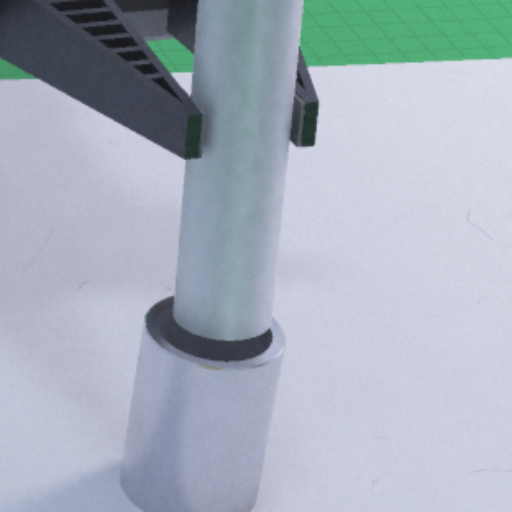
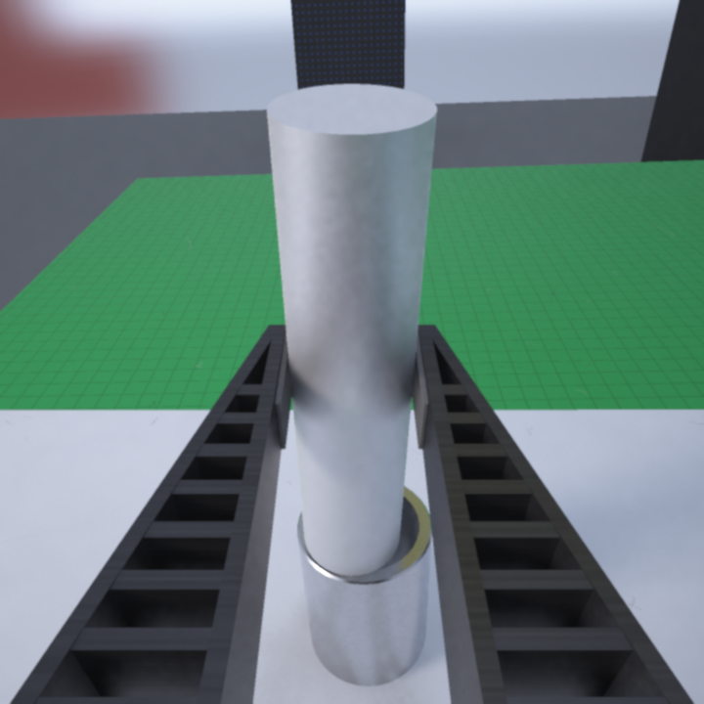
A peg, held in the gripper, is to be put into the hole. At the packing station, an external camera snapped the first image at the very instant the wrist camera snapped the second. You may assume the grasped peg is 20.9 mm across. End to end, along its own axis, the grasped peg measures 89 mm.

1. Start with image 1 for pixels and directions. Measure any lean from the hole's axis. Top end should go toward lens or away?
toward
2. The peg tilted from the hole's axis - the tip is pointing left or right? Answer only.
Right
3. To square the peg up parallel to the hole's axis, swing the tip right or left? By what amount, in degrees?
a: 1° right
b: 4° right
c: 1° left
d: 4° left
d
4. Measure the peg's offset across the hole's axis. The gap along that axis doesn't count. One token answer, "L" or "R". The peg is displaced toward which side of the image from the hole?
R
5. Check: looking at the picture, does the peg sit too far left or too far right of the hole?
Too far right
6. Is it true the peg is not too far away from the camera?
No
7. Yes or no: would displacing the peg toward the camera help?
Yes
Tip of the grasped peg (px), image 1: x=222, y=316
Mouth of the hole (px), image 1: x=214, y=329
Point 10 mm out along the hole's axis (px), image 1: x=221, y=289
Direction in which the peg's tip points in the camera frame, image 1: [0.00, 0.89, 0.45]
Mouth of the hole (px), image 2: x=364, y=523
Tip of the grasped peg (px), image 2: x=352, y=531
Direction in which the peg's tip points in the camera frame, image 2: [0.00, 0.78, 0.62]
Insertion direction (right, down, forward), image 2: [0.04, 0.83, 0.56]
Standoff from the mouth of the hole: 1 mm
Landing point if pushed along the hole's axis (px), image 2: x=352, y=534
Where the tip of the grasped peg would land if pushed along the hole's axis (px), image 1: x=221, y=320
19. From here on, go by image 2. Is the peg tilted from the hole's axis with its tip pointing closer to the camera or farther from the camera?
Farther
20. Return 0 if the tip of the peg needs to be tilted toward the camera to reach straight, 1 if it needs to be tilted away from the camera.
0
